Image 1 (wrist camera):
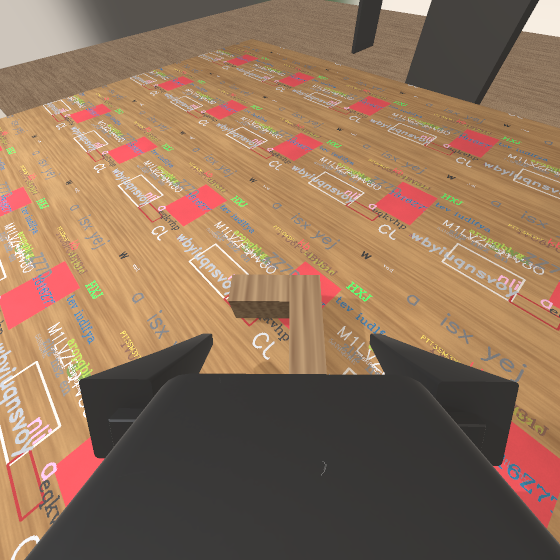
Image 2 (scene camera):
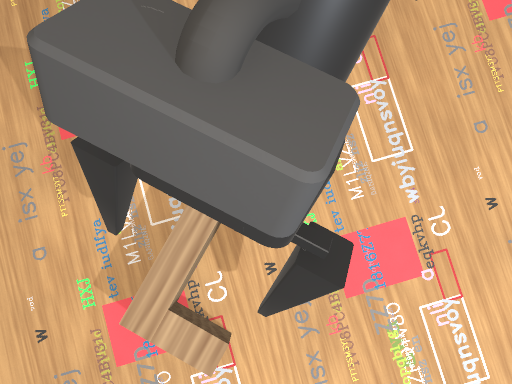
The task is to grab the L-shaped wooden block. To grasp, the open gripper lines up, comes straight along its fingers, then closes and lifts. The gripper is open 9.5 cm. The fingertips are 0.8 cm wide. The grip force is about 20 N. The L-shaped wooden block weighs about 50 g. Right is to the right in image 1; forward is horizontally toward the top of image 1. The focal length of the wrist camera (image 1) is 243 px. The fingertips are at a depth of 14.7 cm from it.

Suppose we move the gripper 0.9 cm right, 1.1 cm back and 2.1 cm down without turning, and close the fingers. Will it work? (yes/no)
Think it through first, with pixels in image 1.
Open fingertips: [233, 366] and [379, 367]
Their height above the table: 0.8 cm
Way in: clear.
The fingers overlap it by 3.3 cm from their tips.
Width at the pads: 2.1 cm
Once gripped, the pads press on it head-on.
Weight: about 50 g
Center of mass: [291, 331]
The pads can hold that.
Answer: yes

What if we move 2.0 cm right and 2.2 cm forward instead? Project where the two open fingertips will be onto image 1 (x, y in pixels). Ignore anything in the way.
[248, 306] and [394, 305]

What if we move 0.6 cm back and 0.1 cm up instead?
[210, 347] and [372, 348]

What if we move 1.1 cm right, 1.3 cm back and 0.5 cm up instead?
[227, 357] and [397, 357]

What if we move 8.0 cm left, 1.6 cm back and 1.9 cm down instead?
[96, 374] and [240, 375]
